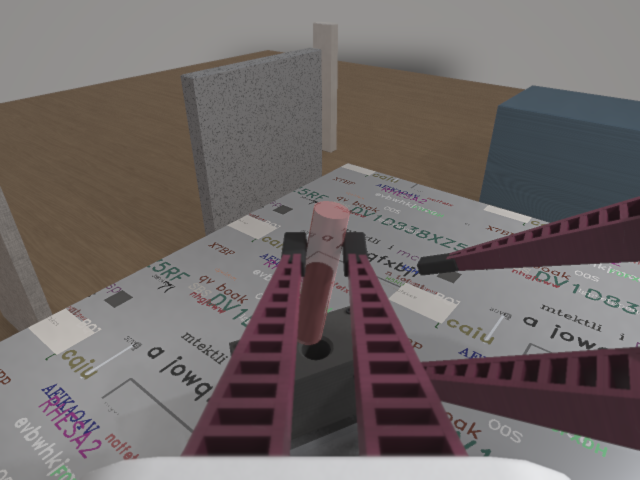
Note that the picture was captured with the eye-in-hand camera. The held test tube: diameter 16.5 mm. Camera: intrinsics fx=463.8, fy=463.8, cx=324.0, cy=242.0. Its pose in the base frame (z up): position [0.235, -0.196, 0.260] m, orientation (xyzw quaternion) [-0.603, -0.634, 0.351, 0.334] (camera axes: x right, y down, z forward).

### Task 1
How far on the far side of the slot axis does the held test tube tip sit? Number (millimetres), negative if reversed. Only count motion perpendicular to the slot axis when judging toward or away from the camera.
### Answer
-19.8
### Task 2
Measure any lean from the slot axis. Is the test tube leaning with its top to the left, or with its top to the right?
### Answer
Top to the right
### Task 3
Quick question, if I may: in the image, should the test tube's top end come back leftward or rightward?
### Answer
It should come back 10° leftward.
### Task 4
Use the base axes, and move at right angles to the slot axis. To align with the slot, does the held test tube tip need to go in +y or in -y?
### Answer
+y
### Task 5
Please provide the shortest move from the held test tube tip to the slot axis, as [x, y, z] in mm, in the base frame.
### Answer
[-20.2, 3.7, 0.0]
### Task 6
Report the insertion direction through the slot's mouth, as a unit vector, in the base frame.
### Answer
[0.00, 0.00, -1.00]
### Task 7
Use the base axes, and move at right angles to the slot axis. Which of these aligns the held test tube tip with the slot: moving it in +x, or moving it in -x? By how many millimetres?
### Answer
-x, 20.2 mm
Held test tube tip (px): [306, 334]
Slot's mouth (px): [316, 347]
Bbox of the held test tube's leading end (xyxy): [292, 325, 319, 344]
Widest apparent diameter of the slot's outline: 30 px
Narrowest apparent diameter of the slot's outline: 21 px
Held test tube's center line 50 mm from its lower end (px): [321, 258]
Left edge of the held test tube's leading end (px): [292, 333]
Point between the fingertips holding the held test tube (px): [324, 239]
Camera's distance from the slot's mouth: 28.7 cm
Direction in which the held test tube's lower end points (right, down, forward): [-0.17, 0.84, 0.52]
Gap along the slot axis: 28.8 mm
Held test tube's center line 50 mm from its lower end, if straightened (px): [303, 257]
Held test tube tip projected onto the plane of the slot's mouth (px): [307, 372]
